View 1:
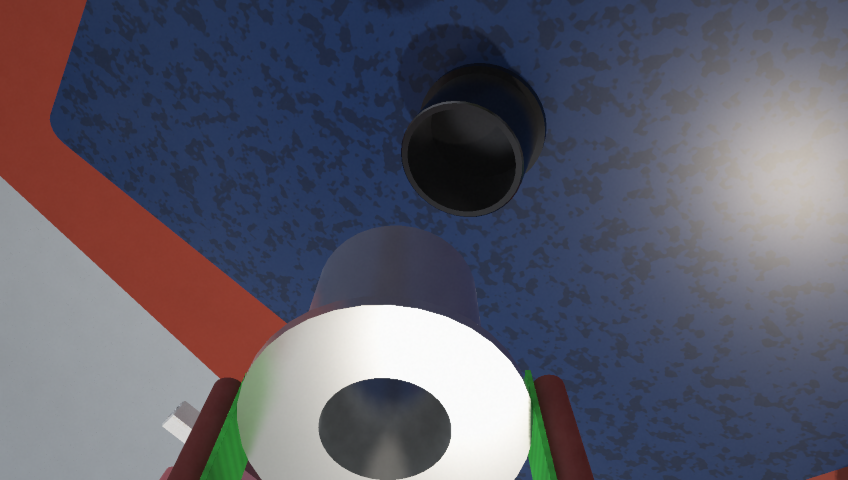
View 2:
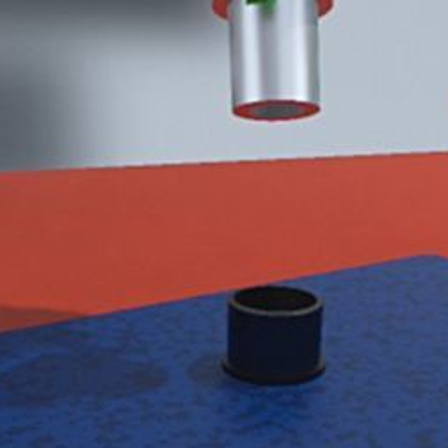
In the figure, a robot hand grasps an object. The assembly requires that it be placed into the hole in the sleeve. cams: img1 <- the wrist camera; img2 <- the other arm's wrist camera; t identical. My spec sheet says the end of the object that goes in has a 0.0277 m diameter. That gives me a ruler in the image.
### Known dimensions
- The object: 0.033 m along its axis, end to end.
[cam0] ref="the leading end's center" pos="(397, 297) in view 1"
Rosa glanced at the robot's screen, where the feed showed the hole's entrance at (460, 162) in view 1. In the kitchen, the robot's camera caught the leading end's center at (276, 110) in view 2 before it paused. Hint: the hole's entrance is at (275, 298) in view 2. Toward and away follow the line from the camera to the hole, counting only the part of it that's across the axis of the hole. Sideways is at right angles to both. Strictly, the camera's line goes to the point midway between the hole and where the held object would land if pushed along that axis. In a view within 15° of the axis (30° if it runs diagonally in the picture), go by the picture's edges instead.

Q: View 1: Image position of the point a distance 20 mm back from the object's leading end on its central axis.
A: (390, 368)

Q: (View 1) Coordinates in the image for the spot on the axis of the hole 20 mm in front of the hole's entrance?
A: (437, 200)

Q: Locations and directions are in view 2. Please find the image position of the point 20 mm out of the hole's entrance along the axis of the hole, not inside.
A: (277, 239)

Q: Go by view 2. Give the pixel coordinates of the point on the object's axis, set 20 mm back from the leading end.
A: (273, 43)

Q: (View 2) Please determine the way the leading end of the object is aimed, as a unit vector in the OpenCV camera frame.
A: [0.03, 0.99, 0.14]

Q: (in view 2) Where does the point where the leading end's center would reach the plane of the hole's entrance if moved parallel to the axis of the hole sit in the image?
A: (271, 293)

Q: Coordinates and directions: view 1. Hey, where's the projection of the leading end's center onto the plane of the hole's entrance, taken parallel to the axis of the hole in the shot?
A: (477, 155)

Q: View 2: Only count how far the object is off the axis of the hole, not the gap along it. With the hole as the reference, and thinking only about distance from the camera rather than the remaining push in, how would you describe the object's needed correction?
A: Closer to the camera

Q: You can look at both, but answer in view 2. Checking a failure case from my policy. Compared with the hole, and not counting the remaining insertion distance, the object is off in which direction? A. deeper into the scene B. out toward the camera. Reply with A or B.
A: A

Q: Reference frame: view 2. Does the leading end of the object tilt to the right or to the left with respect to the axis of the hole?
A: right

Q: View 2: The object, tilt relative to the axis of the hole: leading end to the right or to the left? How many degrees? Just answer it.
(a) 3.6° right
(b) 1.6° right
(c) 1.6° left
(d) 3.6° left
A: a

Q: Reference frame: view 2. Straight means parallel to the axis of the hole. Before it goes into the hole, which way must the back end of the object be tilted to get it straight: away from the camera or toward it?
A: The back end must be tilted 19.0° toward the camera.

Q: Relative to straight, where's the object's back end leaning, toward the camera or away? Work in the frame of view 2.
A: It's leaning away from the camera.

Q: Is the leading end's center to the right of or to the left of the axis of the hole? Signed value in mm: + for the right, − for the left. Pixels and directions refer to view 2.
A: -1.4

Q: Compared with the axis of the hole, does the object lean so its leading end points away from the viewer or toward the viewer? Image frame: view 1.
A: away

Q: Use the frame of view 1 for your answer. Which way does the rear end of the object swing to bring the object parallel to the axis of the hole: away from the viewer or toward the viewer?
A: away

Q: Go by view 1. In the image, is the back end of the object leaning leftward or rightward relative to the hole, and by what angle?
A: Rightward, 12.1°

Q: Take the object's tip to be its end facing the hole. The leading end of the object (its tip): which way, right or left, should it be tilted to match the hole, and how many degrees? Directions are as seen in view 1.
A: Right, 12.1°
